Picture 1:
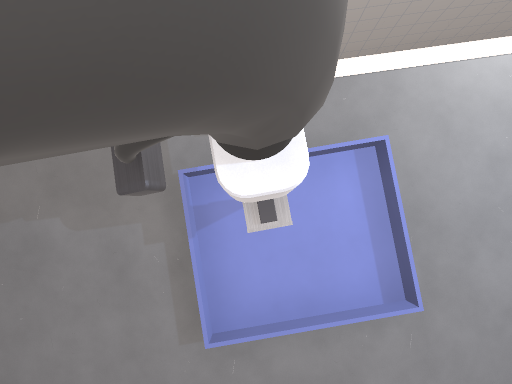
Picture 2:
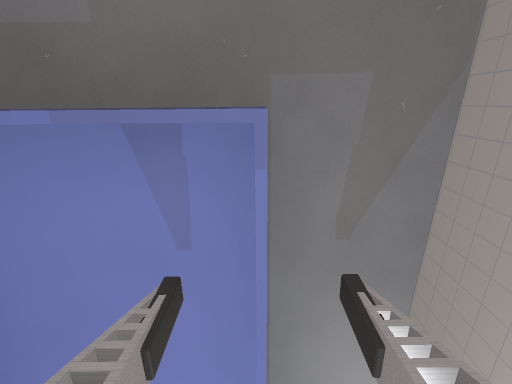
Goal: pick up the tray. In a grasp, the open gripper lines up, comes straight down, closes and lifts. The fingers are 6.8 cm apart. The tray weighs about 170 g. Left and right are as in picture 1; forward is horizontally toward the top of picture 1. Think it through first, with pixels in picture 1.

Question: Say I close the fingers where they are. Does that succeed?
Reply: Open fingertips: (248, 128) and (260, 195)
Their height above the table: 2.0 cm
Way in: clear.
The fingers overlap it by 1.3 cm from their tips.
Width at the pads: 0.3 cm
Once gripped, the pads press on it head-on.
Weight: about 170 g
Center of mass: (296, 238), 8.6 cm horizontally from the middle of where it's gripped
The pads can hold that.
Answer: Yes.
